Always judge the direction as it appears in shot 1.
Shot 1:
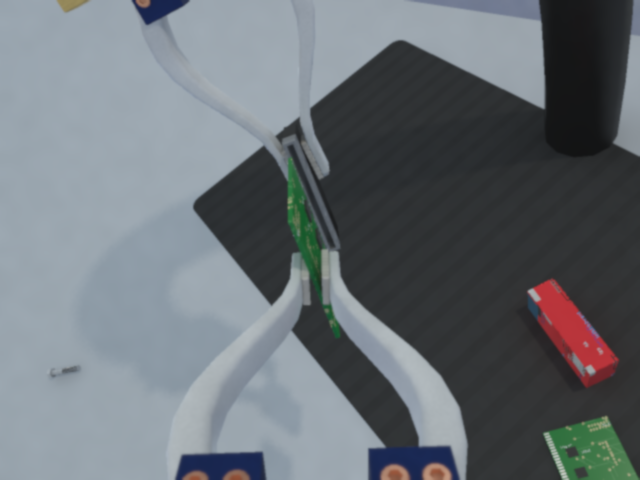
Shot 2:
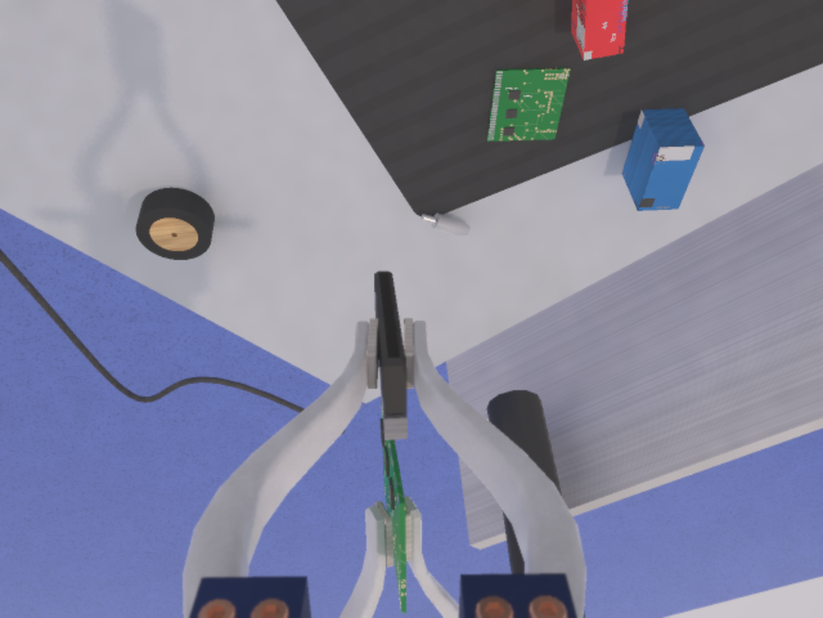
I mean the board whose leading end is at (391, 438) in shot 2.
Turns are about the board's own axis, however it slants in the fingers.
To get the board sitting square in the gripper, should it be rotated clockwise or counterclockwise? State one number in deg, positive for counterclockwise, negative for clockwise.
-15
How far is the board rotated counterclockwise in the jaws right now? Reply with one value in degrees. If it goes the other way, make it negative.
15
